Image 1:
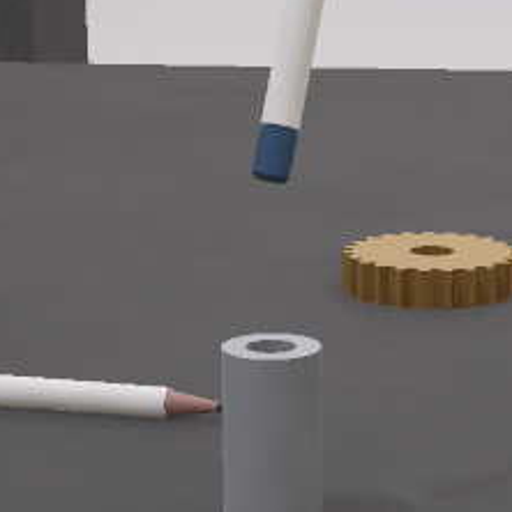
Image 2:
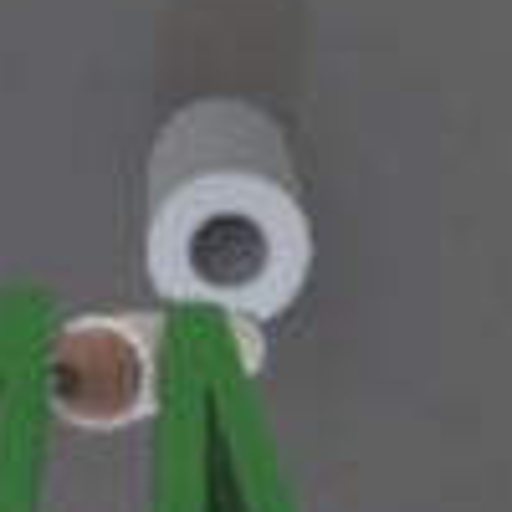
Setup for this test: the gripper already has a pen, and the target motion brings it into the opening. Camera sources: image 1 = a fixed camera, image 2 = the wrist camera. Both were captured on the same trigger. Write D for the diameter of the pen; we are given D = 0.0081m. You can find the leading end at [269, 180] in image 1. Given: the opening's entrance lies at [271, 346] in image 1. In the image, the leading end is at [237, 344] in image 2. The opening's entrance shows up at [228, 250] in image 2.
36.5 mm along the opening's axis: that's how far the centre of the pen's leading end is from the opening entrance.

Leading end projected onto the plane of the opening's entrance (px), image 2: [228, 250]
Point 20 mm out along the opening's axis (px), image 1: [270, 256]
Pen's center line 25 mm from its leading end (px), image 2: [213, 349]
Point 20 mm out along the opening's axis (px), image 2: [233, 299]
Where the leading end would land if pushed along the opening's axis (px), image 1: [271, 346]
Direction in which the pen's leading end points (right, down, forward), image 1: [-0.18, 0.98, -0.03]
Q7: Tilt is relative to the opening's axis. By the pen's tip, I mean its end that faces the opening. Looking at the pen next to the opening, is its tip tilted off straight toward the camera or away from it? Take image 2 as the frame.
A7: Its tip is tilted off away from the camera.
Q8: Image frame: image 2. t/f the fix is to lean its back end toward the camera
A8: false
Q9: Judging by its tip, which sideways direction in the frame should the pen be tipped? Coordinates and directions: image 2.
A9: Left
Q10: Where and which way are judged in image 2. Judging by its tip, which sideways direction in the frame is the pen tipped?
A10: Right
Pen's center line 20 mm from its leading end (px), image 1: [287, 88]
